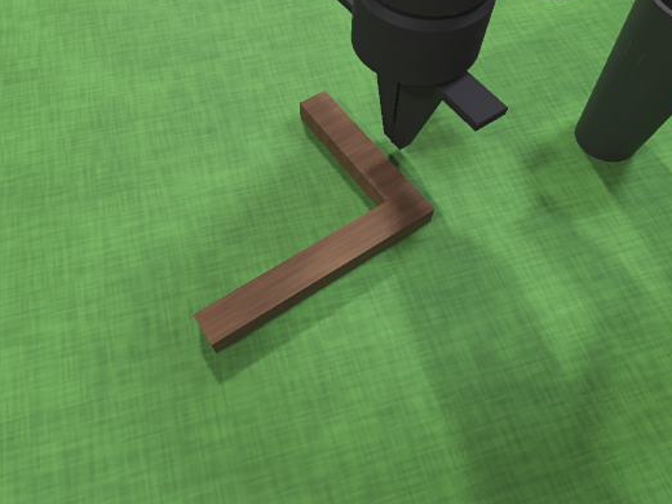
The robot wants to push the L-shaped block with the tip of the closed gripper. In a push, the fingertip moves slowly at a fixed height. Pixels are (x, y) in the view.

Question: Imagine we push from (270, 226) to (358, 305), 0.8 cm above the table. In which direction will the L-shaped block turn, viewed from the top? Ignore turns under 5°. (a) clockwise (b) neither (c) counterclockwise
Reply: c
